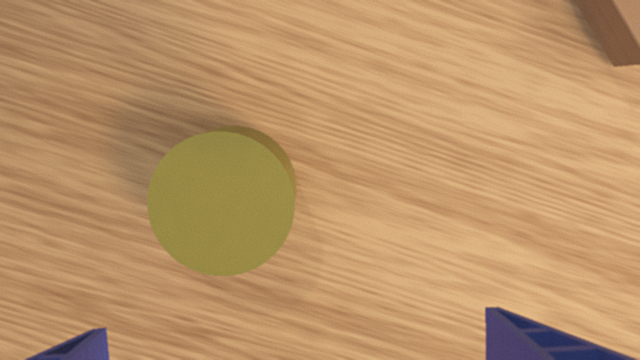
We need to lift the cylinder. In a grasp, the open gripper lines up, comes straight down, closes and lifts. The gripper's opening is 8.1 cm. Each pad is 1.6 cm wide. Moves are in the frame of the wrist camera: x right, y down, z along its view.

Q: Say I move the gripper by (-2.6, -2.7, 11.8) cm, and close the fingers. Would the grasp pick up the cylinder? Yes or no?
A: Yes

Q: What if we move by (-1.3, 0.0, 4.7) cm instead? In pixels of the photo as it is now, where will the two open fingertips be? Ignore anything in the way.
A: (123, 313) and (397, 299)
